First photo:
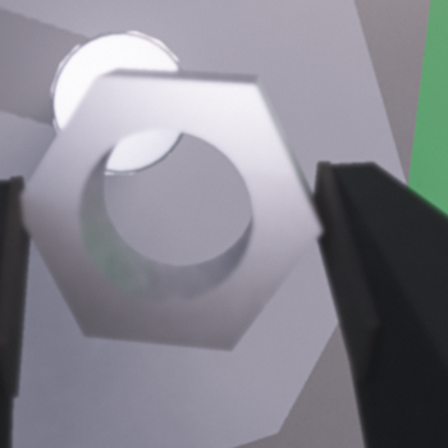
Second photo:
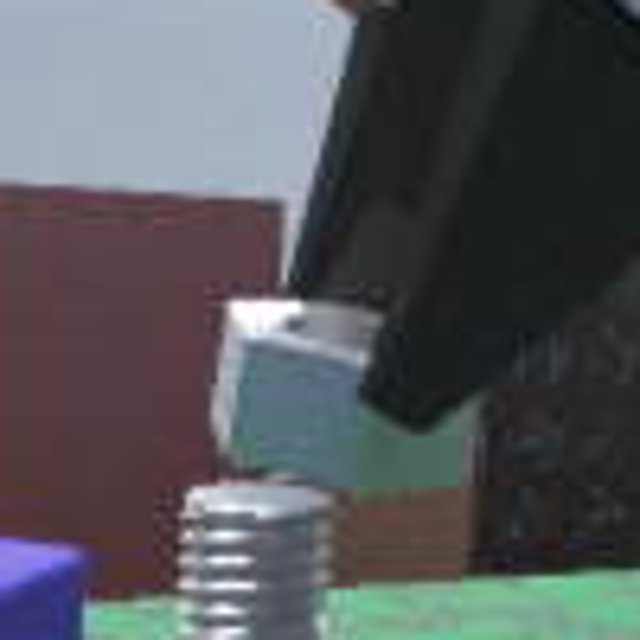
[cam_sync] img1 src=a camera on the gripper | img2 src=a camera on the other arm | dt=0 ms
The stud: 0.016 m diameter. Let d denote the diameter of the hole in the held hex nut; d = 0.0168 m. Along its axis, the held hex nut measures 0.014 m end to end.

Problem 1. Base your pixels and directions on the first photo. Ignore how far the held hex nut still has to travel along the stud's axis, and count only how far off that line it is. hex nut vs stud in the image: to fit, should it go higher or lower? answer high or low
high
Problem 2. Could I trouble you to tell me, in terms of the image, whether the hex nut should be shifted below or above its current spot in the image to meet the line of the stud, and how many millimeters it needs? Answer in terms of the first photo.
Above, 9.2 mm
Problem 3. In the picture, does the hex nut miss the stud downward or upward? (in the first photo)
It misses downward in the picture.
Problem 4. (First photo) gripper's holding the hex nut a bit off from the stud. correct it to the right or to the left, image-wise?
to the left
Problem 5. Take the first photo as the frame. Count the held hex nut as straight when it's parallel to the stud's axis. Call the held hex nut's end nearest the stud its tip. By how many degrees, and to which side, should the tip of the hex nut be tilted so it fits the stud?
9° to the left
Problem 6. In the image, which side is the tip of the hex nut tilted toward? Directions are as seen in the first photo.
Right
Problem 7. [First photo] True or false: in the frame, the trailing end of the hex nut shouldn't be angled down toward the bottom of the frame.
True
